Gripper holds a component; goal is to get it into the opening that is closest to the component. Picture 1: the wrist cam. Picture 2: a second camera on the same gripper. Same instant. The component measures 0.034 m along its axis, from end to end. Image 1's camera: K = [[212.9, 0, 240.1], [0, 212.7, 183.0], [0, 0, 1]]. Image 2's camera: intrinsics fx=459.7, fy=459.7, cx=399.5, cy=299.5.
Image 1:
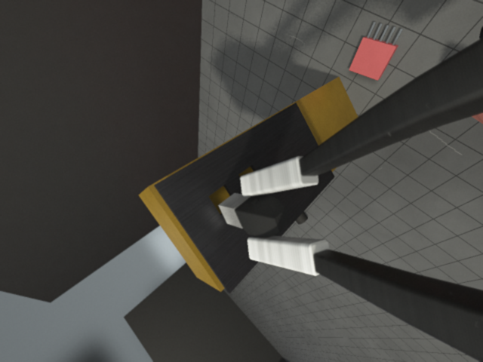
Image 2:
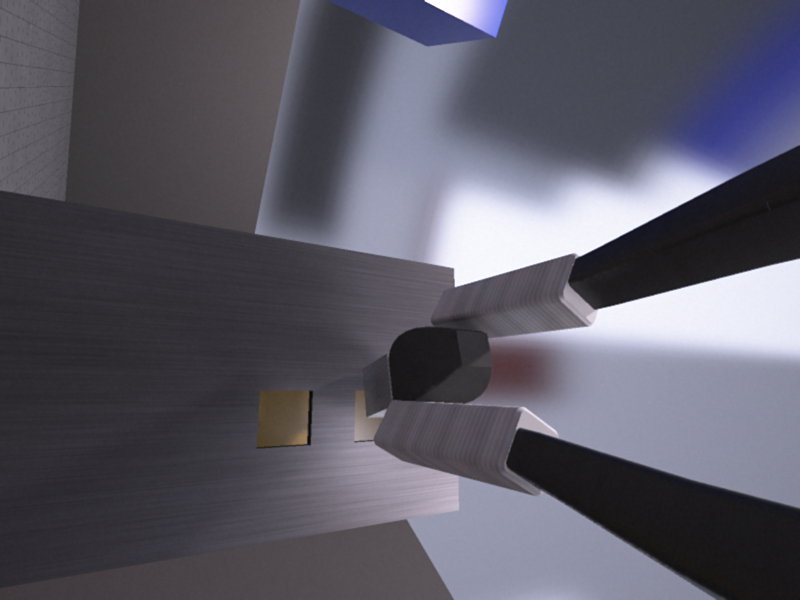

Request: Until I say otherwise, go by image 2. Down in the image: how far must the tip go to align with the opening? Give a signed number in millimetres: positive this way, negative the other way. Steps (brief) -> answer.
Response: Tip at (384, 393), opening at (377, 415)
Gap along the axis ≈ 2.7 mm
Pushed straight in, it lands at (379, 393)
Its miss has a component of 22.2 px up in the image
Scale that way ≈ 4.34 px/mm
Offset = 22.2 / 4.34 = 5.1 mm
Answer: +5.1

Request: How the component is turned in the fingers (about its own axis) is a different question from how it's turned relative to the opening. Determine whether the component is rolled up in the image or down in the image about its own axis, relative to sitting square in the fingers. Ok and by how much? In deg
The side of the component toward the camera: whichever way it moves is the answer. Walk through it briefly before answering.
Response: Across its tip, its midline runs from (382, 371) to (386, 416)
Square in the fingers, that would run from (392, 374) to (376, 413)
So it's rolled about 29° down in the image
Answer: Down, 29°

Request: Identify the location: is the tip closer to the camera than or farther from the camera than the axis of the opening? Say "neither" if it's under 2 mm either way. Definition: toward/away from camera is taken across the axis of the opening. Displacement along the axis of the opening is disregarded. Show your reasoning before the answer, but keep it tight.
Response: Image 2: tip at (384, 393), opening at (377, 415)
Image 1: tip at (230, 208), opening at (223, 199)
Let g be the gap along the axis, d the offset away from image 2's camera, and s the offset downward in image 2
s ≈ -5.1 mm
In image 2 it looks 1.2 mm out along the axis: 0.48 g + 0.87 d + 0.04 s = 1.2
In image 1 it looks 2.7 mm out along the axis: 0.46 g - 0.84 d - 0.29 s = 2.7
Solving: g = 2.8 mm, d = 0.1 mm
Answer: neither

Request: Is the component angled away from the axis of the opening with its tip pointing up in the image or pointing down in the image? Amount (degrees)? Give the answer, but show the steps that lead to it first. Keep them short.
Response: Tip at (384, 393)
30 mm back along its center line: (462, 354)
If it were straight, that would be at (468, 396)
The difference has a component of 41.1 px up in the image
At about 5.61 px/mm, that's 41.1 / 5.61 = 7.3 mm
Its rear end leans asin(7.3 / 30) = 14° that way, so its tip points down in the image
Answer: Down, 14°
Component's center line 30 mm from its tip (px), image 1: (275, 218)
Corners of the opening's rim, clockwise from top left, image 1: (208, 196), (225, 184), (236, 202), (220, 215)
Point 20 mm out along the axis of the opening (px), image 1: (243, 195)
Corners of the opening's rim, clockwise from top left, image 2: (355, 390), (398, 390), (397, 439), (354, 442)
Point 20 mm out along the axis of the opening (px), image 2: (425, 421)
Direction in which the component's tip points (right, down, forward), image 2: [-0.50, 0.39, 0.77]
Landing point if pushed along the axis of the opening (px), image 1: (227, 208)

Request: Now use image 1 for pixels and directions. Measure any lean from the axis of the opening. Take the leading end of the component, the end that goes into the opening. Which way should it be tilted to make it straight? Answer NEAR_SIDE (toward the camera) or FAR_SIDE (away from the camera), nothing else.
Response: FAR_SIDE

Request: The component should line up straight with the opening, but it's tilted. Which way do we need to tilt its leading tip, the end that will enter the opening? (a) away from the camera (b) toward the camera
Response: a
